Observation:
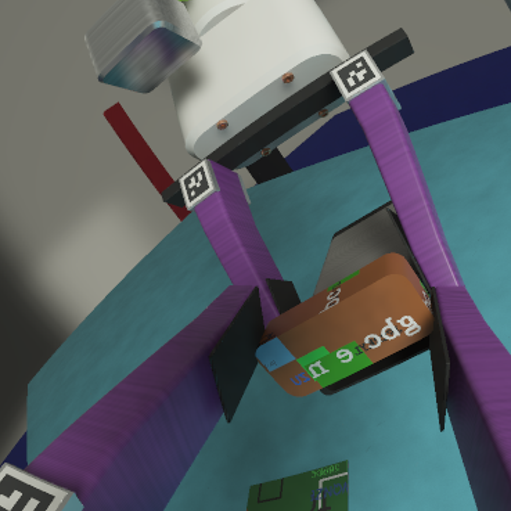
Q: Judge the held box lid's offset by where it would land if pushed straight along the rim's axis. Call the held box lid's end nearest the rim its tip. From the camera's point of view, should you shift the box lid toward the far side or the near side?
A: The far side
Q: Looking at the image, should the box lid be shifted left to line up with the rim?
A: No
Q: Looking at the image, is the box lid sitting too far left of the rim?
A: Yes
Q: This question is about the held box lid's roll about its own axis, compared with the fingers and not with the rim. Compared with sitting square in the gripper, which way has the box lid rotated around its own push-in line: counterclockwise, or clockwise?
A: It has rotated counterclockwise, by 31 degrees.
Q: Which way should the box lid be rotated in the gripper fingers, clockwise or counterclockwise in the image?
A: Clockwise
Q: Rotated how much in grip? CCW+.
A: +31°
